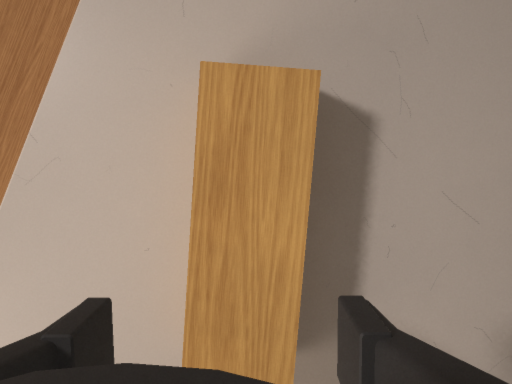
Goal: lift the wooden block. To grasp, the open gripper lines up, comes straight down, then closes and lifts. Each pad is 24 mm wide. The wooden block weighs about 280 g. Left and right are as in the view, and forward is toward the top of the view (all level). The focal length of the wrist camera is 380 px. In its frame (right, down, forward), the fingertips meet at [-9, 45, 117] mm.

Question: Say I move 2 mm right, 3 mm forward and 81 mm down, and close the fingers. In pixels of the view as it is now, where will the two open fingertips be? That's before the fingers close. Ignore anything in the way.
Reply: [176, 259] and [308, 258]

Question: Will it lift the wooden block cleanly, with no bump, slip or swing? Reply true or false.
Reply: false
